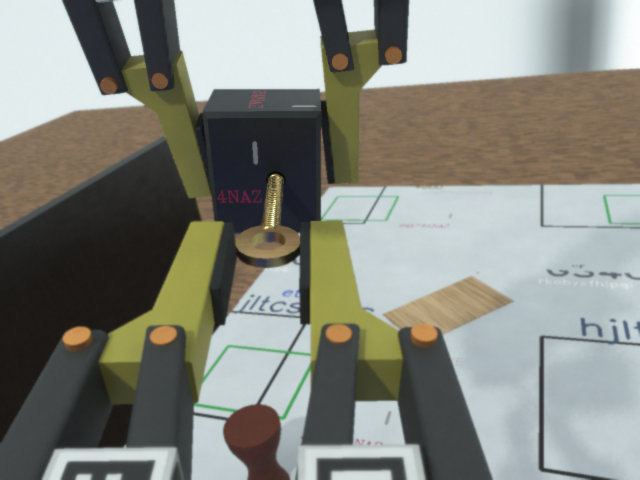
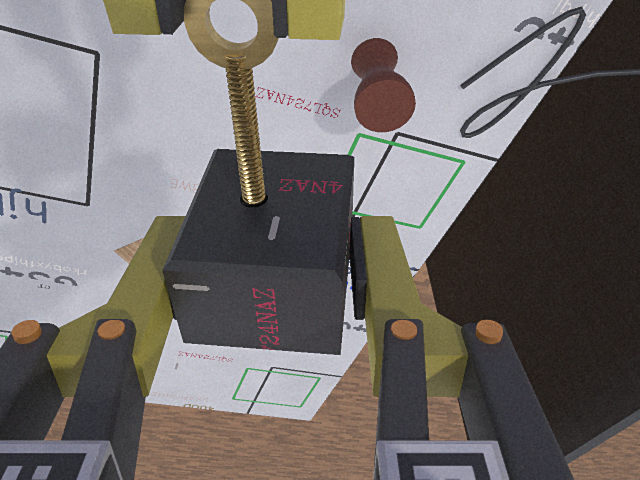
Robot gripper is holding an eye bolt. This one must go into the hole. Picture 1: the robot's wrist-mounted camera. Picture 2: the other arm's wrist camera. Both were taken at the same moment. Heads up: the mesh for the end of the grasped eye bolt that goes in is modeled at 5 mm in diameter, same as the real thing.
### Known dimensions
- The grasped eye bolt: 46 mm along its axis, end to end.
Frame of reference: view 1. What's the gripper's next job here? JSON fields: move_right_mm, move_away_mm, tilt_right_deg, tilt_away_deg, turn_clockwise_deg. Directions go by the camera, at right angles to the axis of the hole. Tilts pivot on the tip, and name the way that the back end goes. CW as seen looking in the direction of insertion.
{"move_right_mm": 0.0, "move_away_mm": -0.2, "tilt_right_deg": 0, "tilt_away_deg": 0, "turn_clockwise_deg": 0}
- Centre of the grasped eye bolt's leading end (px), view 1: (276, 181)
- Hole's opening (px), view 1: (276, 180)
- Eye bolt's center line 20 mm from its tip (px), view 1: (272, 212)
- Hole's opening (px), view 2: (253, 198)
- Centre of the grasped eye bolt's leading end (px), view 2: (254, 197)
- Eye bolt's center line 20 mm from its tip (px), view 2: (244, 114)
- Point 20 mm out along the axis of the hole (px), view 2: (244, 115)
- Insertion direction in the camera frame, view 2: [0.02, 0.73, 0.68]
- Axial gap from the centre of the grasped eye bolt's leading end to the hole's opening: 0.02 cm
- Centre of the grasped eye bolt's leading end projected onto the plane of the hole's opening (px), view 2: (254, 198)
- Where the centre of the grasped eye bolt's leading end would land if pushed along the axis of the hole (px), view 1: (276, 180)
